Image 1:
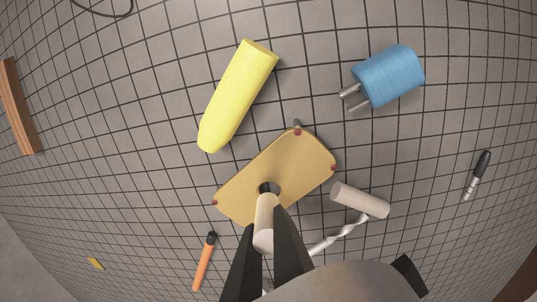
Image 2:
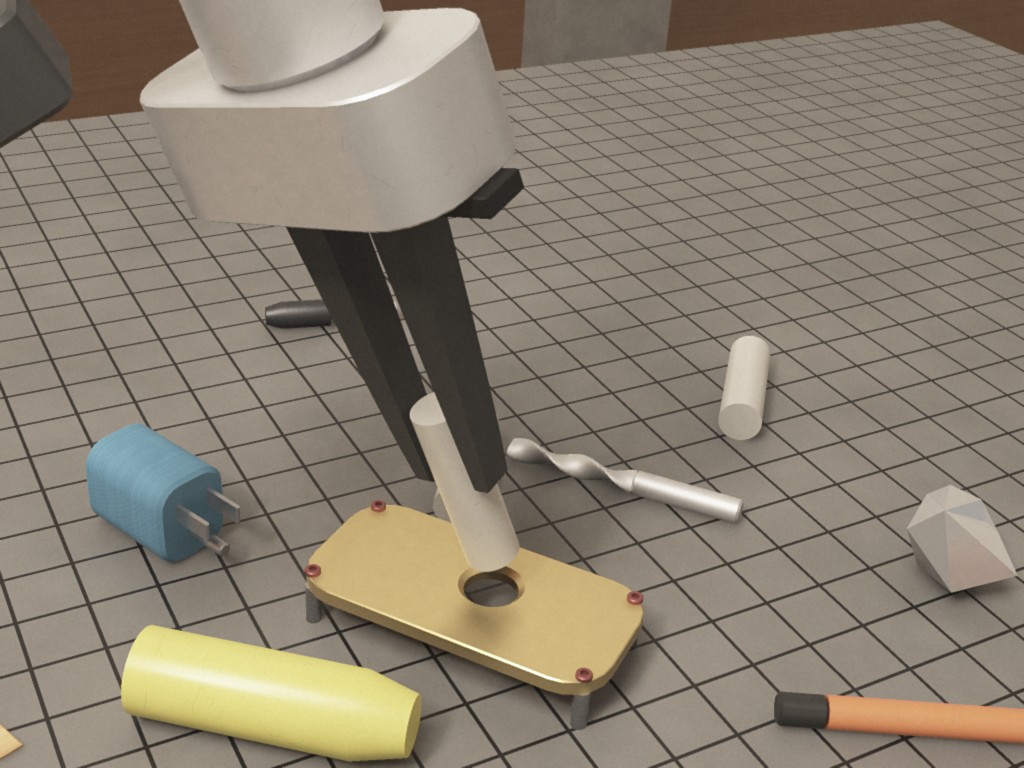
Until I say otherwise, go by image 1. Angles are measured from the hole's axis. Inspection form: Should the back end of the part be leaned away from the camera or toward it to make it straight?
The back end should be leaned 19° away from the camera.

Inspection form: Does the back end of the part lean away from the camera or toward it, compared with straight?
The back end leans 19° toward the camera.

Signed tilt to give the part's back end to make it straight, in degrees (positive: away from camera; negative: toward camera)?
+19°

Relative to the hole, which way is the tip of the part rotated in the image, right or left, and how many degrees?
Left, 2 degrees

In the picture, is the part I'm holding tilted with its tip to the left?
Yes
